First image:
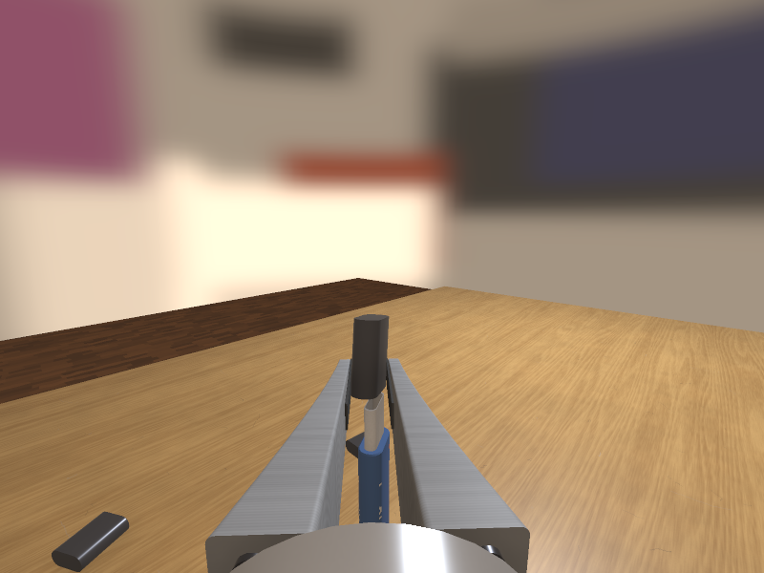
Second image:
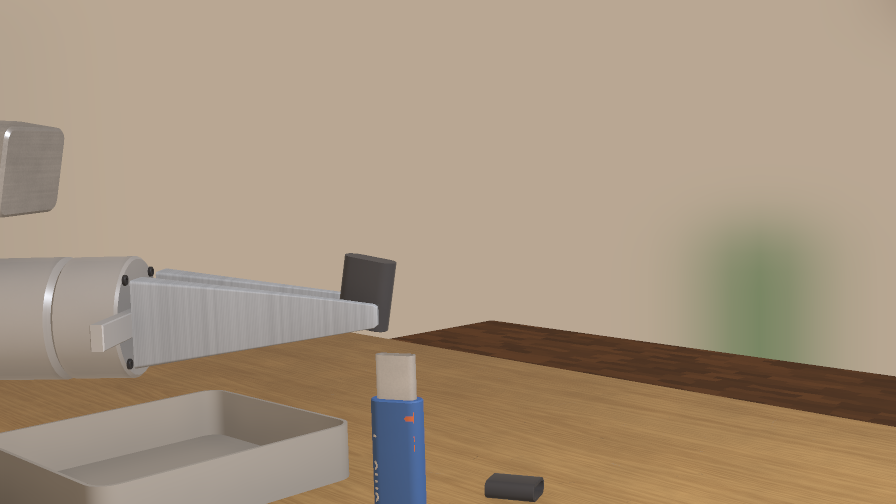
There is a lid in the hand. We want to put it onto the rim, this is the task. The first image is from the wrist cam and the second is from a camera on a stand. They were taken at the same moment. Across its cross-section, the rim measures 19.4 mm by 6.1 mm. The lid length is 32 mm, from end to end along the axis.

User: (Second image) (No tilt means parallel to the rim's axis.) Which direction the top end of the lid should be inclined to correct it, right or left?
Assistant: It should be inclined to the left.

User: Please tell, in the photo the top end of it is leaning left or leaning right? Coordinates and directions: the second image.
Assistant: right

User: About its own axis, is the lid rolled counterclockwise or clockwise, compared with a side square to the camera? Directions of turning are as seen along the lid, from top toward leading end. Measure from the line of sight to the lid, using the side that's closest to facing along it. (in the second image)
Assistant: clockwise

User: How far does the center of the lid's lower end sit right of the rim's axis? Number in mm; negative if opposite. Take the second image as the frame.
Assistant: -14.8

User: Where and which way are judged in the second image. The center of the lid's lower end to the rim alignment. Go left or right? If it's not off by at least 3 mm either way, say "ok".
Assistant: right

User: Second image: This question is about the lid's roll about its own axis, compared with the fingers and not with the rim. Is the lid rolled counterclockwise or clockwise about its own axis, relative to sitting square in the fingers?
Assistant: clockwise

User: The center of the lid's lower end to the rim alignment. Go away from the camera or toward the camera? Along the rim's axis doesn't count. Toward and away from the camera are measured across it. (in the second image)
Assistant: toward

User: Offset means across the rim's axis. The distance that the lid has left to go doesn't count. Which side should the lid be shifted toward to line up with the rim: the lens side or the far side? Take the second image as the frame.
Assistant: the lens side

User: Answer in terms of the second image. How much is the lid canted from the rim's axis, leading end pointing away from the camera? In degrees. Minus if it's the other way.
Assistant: 4

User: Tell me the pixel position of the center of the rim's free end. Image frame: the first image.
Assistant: [374, 400]

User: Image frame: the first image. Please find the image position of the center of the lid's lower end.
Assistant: [368, 390]

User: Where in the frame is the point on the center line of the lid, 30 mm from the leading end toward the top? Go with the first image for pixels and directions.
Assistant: [371, 322]

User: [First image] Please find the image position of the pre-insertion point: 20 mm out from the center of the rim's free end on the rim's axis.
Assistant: [374, 361]

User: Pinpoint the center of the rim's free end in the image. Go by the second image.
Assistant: [395, 354]

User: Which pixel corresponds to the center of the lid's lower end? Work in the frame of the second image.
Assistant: [362, 326]

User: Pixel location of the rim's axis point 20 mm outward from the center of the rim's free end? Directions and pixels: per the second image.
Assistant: [393, 311]

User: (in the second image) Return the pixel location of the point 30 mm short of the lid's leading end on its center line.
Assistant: [370, 263]

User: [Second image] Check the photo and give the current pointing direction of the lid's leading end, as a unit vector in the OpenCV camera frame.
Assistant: [-0.13, 0.98, 0.16]

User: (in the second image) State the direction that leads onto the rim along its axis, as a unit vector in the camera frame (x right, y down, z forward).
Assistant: [0.03, 0.99, 0.10]

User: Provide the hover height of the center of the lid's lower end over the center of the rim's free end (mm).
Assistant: 13.1 mm

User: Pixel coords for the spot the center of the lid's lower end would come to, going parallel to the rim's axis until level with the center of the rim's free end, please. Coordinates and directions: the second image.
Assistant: [363, 353]

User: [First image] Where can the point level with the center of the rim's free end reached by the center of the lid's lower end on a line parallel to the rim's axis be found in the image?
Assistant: [368, 417]

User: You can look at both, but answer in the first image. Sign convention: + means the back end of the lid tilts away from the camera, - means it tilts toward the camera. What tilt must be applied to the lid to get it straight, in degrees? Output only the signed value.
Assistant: -9

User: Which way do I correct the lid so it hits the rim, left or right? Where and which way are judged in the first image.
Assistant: right

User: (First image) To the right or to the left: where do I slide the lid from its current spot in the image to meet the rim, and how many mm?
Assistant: To the right, 2.5 mm
